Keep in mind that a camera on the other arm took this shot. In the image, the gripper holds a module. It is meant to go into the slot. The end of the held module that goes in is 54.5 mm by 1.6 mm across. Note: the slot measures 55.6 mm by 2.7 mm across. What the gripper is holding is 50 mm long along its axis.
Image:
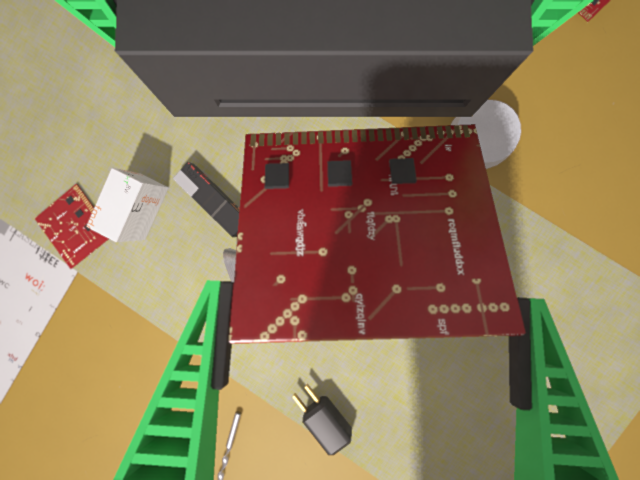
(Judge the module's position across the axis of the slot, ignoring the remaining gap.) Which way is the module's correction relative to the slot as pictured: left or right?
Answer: Left

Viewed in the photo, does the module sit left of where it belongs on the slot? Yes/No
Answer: No

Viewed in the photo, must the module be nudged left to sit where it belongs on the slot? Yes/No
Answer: Yes

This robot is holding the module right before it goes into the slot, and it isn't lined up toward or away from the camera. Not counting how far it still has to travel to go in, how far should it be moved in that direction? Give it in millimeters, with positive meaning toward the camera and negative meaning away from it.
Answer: +6 mm

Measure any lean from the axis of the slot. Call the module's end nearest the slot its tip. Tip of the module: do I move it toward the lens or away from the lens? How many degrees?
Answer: Toward the lens, 21°

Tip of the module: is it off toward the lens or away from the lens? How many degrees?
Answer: Away from the lens, 21°

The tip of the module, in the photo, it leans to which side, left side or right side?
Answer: left

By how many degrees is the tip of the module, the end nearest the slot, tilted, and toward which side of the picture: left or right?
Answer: 3° to the left

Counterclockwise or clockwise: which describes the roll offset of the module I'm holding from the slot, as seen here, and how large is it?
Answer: Counterclockwise, 2°.
